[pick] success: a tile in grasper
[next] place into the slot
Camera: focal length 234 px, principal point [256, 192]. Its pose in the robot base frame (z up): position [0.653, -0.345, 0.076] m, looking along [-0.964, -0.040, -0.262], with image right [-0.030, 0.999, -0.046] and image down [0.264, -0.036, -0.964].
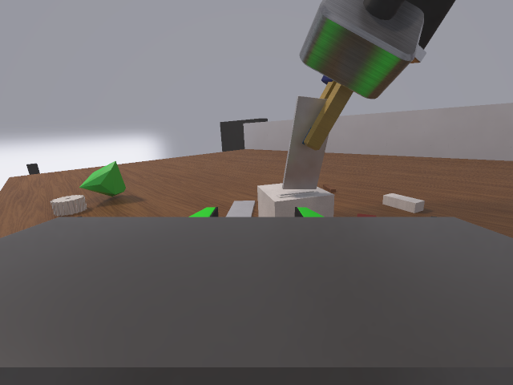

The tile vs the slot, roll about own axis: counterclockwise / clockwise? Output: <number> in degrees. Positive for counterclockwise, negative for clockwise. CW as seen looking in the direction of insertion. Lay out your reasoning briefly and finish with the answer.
Across its bottom, its midline runs from [282, 188] to [315, 188]
Matched to the slot, that would run from [282, 188] to [315, 188]
So it's rolled about 0°
=> 0
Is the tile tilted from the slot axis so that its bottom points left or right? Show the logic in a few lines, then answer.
Bottom at [299, 188]
50 mm back along its center line: [310, 130]
If it were straight, that would be at [299, 129]
The difference has a component of 11.2 px right
At about 1.28 px/mm, that's 11.2 / 1.28 = 8.8 mm
Its tail end leans asin(8.8 / 50) = 10° that way, so its bottom points left
=> Left
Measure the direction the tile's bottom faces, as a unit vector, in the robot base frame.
[-0.14, -0.16, -0.98]
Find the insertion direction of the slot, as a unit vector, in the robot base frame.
[0.00, 0.00, -1.00]
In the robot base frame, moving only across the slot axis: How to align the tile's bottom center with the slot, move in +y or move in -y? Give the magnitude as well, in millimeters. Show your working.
Move right ≈ -1.3 mm, along [0.14, 0.99, 0.00]
Move away from the camera ≈ -0.1 mm, along [-0.99, 0.14, 0.00]
y: -1.3 × 0.99 + -0.1 × 0.14 = -1.3 mm
=> 1.3 mm -y
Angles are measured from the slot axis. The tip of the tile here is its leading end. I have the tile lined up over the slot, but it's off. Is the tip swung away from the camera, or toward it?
Away from the camera.
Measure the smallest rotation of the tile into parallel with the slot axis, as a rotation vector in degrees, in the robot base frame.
[9, -8, 0]
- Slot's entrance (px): [297, 193]
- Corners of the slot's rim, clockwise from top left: [279, 194], [313, 191], [315, 191], [281, 195]
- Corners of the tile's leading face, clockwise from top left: [281, 188], [314, 188], [316, 189], [282, 189]
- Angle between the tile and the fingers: 22°
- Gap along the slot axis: 4.1 mm
